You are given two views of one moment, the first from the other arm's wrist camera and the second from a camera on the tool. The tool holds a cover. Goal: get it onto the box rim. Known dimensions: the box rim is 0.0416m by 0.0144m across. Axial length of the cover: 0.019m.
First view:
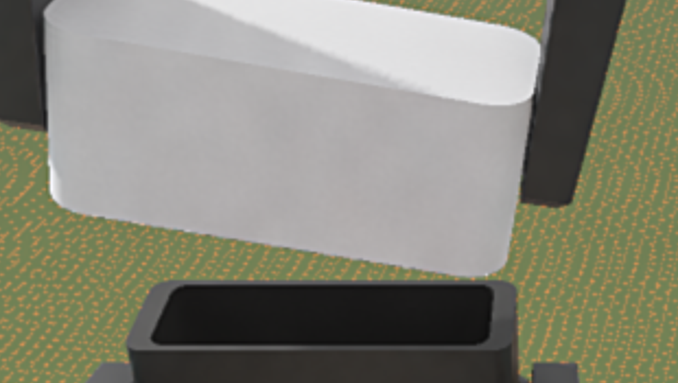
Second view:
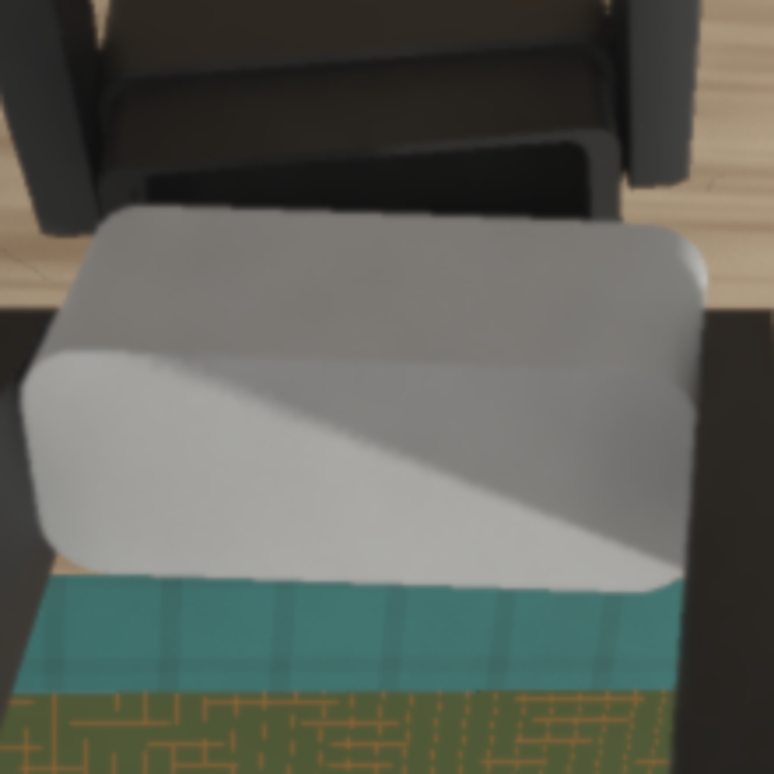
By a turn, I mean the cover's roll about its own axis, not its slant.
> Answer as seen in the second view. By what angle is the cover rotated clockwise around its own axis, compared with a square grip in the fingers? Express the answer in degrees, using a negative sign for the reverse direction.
2

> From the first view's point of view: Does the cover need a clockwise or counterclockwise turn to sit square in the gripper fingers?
Counterclockwise

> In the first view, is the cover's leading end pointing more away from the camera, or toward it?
Away

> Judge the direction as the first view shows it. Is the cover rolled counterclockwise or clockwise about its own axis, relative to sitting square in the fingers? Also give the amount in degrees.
Clockwise, 2 deg

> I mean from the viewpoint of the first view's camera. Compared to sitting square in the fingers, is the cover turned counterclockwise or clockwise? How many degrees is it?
Clockwise, 2 deg

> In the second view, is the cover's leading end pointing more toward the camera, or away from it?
Away
